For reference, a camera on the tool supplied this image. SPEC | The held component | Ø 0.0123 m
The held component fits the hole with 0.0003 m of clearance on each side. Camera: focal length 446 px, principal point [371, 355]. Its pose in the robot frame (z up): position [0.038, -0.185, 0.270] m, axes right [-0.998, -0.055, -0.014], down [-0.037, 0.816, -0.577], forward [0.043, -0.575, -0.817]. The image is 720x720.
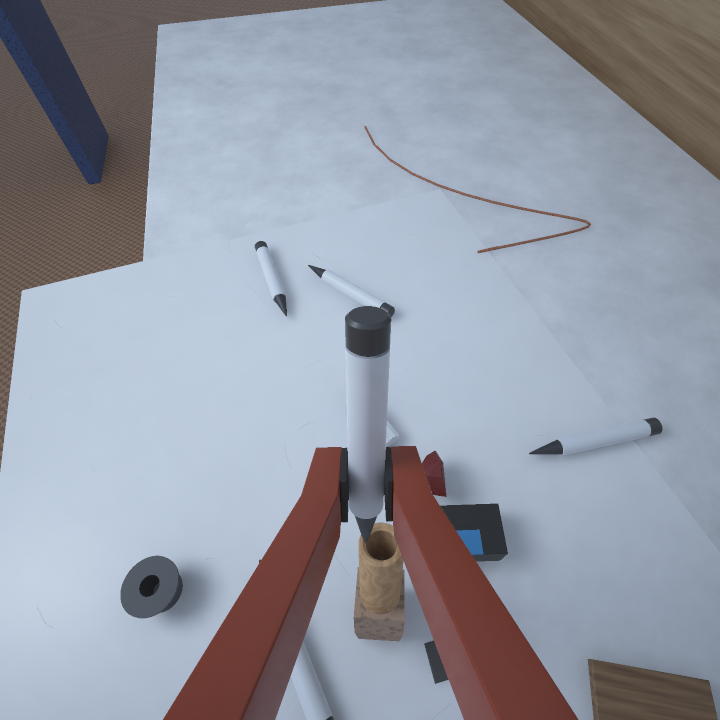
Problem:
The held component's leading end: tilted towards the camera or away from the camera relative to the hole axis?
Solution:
Towards
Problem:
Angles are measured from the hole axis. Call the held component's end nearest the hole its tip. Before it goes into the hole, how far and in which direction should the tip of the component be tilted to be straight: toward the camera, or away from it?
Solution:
6° away from the camera
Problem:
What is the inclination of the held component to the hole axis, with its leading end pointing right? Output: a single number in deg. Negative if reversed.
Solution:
-1
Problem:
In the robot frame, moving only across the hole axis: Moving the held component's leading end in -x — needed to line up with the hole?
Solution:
Yes
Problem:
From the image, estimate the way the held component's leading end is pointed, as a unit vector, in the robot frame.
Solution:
[0.01, 0.37, -0.93]
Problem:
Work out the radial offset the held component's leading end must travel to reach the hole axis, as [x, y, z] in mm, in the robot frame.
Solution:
[-6.0, -5.9, -1.7]
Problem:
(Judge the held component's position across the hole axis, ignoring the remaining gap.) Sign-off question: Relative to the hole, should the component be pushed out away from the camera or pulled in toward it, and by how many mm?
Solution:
Out away from the camera, 5.8 mm
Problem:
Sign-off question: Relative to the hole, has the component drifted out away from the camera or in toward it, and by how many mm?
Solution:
In toward the camera, 5.8 mm
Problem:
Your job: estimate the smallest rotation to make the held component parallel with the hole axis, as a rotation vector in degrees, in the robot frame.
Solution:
[-6, 0, 0]
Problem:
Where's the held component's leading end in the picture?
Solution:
[365, 542]
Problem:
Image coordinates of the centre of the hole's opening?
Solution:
[381, 543]
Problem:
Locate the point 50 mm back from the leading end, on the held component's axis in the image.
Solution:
[366, 447]
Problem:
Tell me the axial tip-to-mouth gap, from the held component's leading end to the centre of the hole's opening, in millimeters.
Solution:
11.9 mm
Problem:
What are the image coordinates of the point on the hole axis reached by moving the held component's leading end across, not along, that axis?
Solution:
[382, 528]
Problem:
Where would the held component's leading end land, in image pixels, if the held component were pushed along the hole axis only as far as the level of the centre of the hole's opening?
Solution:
[365, 557]
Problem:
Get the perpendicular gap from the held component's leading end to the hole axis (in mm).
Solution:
8.6 mm
